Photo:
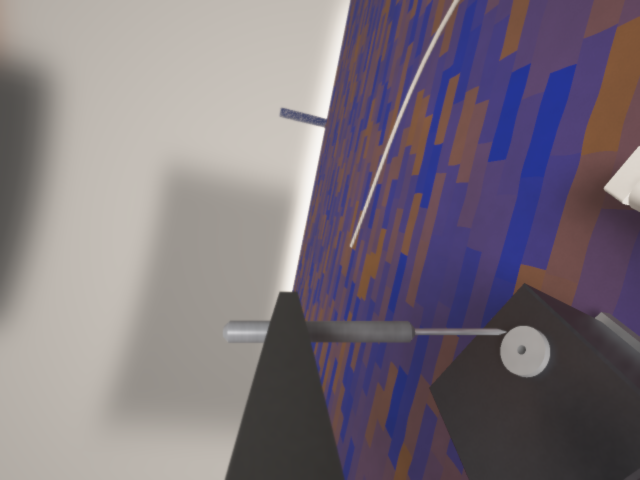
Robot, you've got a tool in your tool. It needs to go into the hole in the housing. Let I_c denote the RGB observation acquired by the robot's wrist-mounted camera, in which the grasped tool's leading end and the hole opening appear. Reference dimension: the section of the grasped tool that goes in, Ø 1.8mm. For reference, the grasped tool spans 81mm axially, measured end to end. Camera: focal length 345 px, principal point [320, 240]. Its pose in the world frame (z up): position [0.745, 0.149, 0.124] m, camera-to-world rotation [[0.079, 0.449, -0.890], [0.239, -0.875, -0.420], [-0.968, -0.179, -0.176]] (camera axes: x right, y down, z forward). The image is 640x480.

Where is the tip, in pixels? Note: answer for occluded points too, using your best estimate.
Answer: [506, 331]
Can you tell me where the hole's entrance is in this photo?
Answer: [521, 349]
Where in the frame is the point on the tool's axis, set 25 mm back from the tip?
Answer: [423, 331]
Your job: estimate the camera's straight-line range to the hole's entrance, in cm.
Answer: 11.7 cm
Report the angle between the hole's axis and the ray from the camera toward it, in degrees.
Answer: 40.5
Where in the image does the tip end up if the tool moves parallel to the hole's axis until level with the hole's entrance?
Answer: [512, 334]
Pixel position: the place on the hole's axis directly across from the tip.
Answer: [514, 346]
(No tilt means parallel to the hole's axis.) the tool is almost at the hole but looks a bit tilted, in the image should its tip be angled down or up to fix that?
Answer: its tip should be angled down.
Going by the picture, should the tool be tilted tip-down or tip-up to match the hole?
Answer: tip-down
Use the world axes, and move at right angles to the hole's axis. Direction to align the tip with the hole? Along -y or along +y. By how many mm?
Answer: 0.9 mm -y
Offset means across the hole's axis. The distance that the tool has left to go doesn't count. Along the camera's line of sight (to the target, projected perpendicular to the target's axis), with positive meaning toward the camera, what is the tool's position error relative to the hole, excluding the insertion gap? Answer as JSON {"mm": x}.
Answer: {"mm": -4.4}
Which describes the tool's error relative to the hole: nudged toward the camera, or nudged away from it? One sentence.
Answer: It's nudged away from the camera.
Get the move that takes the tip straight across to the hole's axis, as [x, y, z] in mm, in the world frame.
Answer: [5.2, -0.9, 0.2]
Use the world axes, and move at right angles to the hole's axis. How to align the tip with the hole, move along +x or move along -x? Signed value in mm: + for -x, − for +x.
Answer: -5.2
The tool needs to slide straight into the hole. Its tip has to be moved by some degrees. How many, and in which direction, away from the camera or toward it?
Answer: 11.4 degrees, away from the camera.
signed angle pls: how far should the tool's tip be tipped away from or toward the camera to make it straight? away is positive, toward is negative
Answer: +11.4°
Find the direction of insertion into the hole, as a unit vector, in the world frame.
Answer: [0.00, -0.25, -0.97]
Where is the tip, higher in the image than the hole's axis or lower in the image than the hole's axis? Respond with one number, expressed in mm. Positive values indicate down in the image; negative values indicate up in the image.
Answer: -3.0
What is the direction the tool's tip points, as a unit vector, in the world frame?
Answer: [0.01, 0.18, -0.98]
